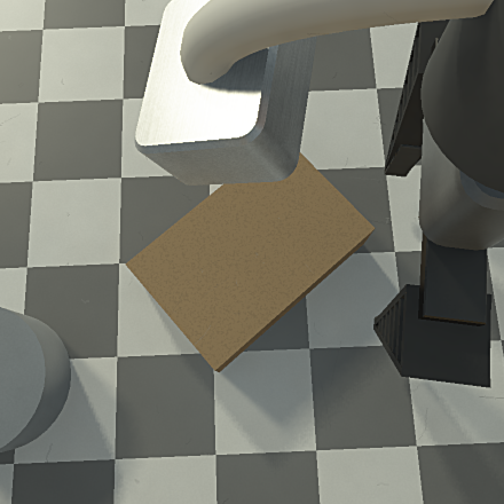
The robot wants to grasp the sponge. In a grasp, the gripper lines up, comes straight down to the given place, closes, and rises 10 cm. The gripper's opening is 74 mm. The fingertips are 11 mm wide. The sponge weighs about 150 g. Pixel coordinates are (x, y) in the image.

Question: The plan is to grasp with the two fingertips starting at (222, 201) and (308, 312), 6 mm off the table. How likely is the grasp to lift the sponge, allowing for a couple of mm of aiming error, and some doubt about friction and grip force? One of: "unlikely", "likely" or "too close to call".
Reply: too close to call
